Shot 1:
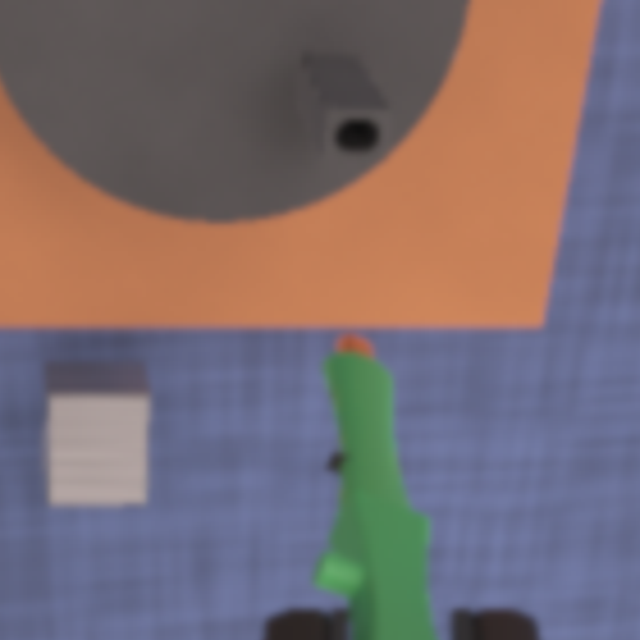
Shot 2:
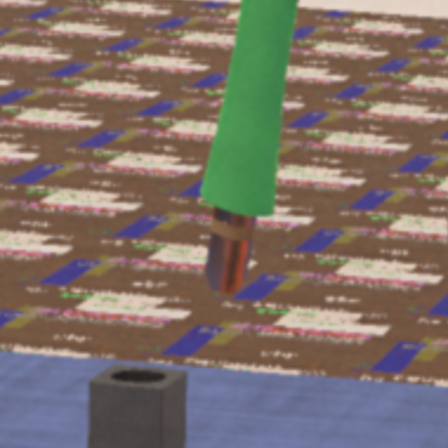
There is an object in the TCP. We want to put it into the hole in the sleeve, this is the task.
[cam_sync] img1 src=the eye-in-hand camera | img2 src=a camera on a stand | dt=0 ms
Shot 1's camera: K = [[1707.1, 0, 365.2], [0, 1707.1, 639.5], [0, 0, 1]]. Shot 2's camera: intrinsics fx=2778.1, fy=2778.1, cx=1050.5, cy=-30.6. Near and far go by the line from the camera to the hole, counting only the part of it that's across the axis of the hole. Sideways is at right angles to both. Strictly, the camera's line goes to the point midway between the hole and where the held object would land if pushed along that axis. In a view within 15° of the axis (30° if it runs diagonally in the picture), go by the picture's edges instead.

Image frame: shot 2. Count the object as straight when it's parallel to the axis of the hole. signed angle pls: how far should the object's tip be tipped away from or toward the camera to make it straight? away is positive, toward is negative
-7.2°
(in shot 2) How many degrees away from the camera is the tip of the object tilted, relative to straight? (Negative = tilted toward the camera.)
7.2°
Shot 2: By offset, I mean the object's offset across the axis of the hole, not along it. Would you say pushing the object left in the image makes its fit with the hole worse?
No
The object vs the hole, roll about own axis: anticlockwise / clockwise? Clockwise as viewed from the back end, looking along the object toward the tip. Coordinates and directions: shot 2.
Clockwise
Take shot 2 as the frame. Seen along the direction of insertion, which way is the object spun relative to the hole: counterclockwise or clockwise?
It's spun clockwise.
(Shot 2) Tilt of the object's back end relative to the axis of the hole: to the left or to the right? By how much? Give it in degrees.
6.8 degrees right
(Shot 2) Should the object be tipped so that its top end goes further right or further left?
left
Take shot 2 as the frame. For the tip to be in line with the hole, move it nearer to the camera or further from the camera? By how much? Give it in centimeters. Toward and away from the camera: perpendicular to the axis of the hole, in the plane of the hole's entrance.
2.80 cm nearer
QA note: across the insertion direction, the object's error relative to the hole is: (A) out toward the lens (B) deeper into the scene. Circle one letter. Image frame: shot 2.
B
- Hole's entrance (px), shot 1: [357, 136]
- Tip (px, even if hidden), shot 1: [353, 343]
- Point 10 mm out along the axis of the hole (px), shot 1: [373, 164]
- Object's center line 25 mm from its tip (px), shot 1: [363, 418]
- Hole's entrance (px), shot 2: [138, 376]
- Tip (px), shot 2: [223, 288]
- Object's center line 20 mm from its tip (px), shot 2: [247, 138]
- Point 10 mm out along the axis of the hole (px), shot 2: [140, 291]
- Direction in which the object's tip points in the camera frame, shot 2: [-0.22, 0.95, 0.23]
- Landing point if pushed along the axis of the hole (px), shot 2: [222, 307]
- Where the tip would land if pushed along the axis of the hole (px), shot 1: [350, 336]
